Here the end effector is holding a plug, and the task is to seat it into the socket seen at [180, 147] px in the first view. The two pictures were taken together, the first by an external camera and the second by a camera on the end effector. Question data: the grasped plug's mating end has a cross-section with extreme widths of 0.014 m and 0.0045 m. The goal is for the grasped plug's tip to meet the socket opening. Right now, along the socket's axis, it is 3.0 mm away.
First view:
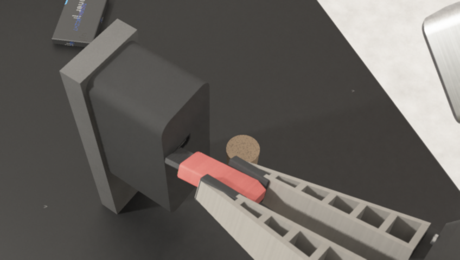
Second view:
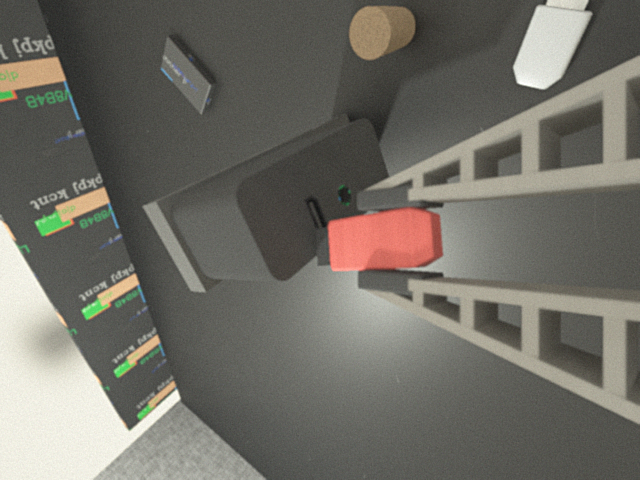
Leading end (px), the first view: (172, 156)
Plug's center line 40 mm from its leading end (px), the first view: (242, 190)
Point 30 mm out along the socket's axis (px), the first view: (228, 177)
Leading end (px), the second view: (320, 247)
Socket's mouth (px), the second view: (317, 215)
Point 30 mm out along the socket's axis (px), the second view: (381, 206)
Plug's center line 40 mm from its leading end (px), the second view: (409, 238)
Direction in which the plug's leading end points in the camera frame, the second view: [-0.66, 0.09, 0.74]
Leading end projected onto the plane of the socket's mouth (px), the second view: (315, 247)
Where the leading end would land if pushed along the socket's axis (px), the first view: (167, 153)
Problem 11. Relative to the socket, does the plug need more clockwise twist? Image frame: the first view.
No.
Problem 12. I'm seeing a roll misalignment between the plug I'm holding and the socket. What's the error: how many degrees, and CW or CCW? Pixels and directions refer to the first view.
29° CW
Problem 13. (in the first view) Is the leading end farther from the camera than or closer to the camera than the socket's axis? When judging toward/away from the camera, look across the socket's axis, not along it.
Closer
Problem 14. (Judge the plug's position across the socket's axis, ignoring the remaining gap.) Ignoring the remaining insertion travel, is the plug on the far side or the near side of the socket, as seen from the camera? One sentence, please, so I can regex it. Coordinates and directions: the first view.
It is on the near side.
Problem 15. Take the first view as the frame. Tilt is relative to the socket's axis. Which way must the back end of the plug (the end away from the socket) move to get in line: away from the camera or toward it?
Away from the camera
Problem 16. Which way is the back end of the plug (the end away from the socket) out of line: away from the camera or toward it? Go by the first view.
Toward it
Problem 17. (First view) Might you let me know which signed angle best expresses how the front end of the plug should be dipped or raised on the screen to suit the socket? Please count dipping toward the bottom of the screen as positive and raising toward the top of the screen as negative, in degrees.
-5°
